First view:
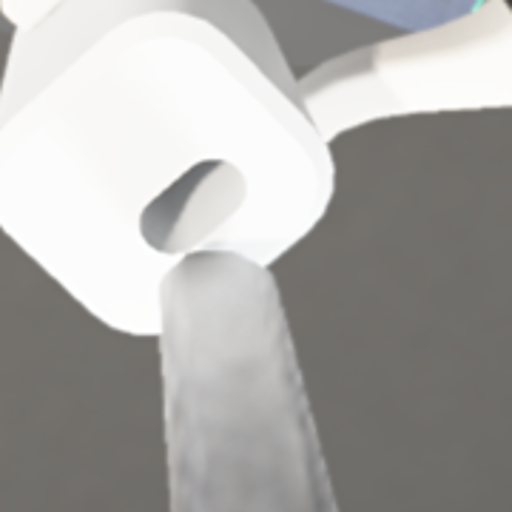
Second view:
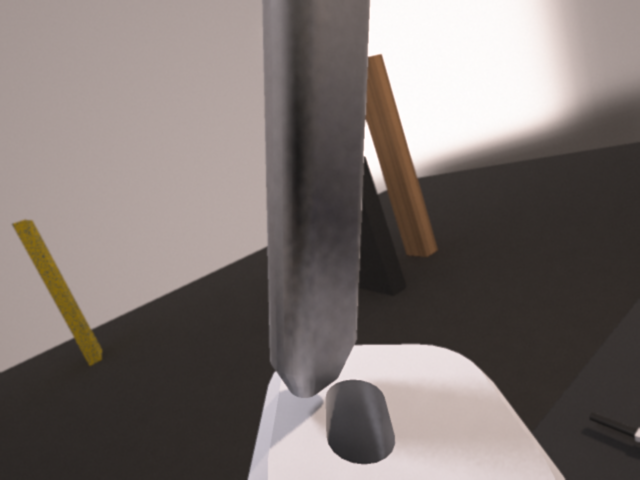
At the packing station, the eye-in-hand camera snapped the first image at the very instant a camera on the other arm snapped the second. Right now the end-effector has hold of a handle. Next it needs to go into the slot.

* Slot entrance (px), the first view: (192, 207)
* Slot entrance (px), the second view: (357, 415)
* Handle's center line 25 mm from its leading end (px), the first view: (244, 457)
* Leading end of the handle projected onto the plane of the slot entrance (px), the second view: (315, 403)
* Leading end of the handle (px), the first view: (212, 266)

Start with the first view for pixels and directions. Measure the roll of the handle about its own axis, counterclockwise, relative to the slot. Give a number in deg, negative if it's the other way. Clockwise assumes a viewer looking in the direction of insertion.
-42

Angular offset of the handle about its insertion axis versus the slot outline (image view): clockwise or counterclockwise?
clockwise

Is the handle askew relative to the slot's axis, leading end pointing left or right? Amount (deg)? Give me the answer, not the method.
Right, 1°
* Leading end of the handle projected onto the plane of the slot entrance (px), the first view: (209, 248)
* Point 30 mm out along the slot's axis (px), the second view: (359, 117)

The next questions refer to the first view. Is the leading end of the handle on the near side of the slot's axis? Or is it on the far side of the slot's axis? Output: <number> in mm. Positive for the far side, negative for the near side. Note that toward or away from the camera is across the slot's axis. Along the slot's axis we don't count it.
5

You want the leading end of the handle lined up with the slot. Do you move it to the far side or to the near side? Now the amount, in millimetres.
Near side, 5 mm
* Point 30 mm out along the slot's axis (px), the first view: (231, 431)
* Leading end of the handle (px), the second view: (315, 380)
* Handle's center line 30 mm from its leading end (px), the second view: (318, 85)

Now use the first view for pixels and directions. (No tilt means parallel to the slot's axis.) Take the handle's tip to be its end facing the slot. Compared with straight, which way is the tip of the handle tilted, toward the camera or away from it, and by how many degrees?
Away from the camera, 2°

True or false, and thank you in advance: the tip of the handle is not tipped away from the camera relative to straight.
False

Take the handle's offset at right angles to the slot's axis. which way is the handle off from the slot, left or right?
right

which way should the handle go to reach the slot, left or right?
left
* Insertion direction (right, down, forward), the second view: [0.02, 0.97, 0.23]

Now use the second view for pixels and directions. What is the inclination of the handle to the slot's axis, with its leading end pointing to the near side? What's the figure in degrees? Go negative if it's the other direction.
0
